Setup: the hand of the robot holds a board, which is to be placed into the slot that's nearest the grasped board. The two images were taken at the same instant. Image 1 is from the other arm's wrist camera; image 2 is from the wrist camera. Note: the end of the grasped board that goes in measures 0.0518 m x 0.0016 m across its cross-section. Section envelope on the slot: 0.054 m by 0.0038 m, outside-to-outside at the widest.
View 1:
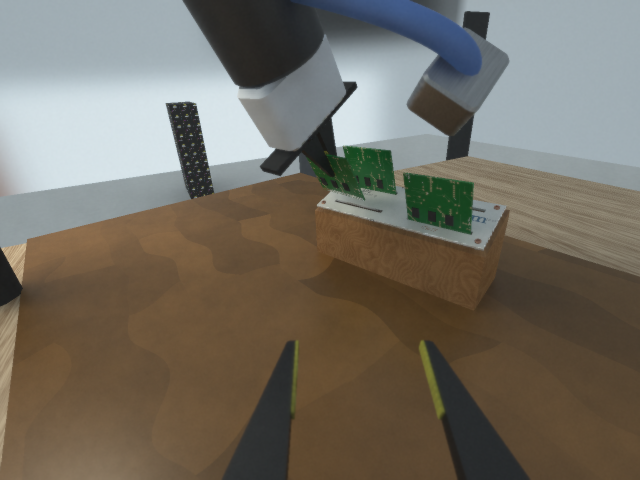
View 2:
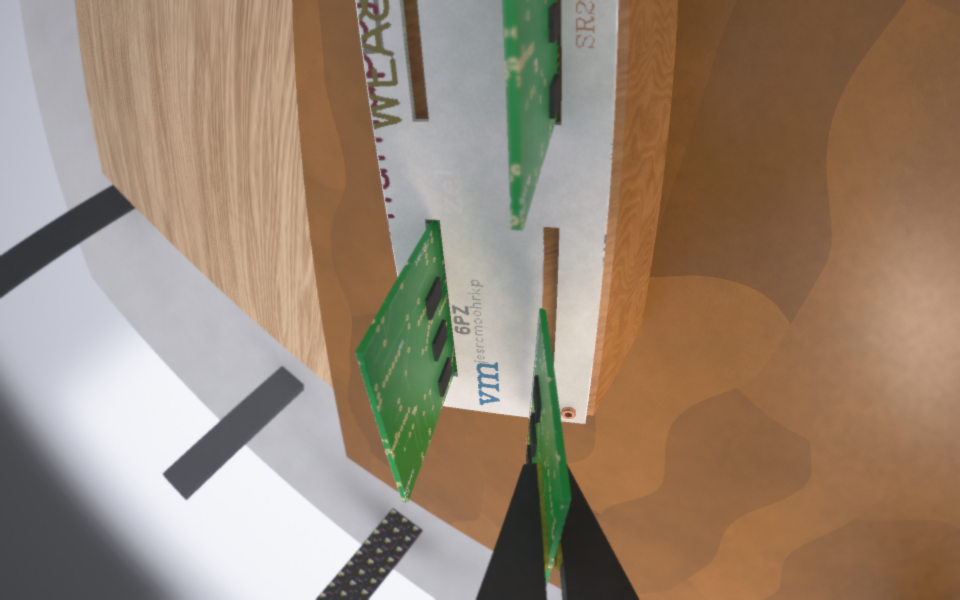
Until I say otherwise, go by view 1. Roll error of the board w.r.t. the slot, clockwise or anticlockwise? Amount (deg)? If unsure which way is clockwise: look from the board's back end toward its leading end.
3° clockwise
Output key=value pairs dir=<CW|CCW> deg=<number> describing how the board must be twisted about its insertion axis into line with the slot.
dir=CCW deg=3
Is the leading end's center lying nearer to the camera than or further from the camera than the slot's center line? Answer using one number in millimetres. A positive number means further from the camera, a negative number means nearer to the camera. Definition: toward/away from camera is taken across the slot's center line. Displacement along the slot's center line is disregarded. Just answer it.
13
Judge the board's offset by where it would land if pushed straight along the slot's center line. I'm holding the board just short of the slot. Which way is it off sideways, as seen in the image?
Left.
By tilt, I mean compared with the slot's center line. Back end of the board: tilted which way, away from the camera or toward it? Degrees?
Toward the camera, 9°
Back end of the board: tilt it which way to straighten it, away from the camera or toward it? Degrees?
Away from the camera, 9°
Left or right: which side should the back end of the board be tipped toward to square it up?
Right
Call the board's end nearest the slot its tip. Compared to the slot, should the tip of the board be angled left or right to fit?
Left.
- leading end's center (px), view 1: (343, 194)
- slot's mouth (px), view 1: (357, 205)
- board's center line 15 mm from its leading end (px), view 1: (338, 183)
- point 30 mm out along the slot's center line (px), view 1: (351, 179)
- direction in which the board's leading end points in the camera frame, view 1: [0.38, 0.58, 0.72]
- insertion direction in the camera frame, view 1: [0.25, 0.73, 0.63]
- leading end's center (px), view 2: (535, 382)
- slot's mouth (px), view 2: (549, 317)
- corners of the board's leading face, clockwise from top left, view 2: (538, 309), (545, 309), (531, 438), (526, 438)
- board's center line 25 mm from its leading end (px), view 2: (542, 458)
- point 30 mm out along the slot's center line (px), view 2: (531, 404)
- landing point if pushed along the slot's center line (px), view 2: (539, 360)
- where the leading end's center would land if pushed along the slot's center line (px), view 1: (345, 201)
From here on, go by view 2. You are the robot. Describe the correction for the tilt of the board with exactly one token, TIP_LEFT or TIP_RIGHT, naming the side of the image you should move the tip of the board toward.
TIP_RIGHT
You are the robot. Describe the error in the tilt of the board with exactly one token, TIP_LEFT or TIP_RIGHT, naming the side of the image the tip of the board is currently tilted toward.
TIP_LEFT
